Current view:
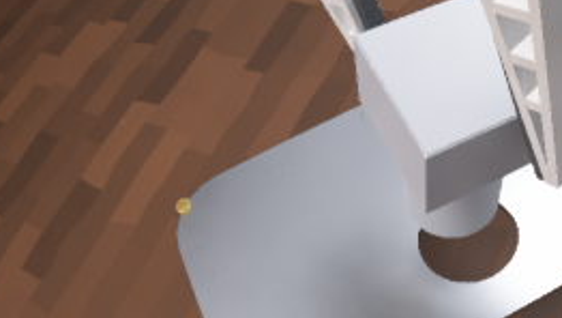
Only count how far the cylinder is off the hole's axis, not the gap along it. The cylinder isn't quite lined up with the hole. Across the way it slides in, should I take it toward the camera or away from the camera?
toward

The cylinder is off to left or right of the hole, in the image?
Left

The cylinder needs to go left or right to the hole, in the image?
Right

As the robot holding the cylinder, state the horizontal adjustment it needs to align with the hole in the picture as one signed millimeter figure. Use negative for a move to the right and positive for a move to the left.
-2.3 mm

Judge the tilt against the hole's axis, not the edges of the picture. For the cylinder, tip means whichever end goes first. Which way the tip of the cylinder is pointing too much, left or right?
It points too much to the left.

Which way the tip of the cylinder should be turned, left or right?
It should be turned to the right.

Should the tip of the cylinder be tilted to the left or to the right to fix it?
The tip should be tilted to the right.

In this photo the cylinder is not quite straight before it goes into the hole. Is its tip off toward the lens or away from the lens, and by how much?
Away from the lens, 7°

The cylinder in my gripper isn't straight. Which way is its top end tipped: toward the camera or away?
Toward the camera.
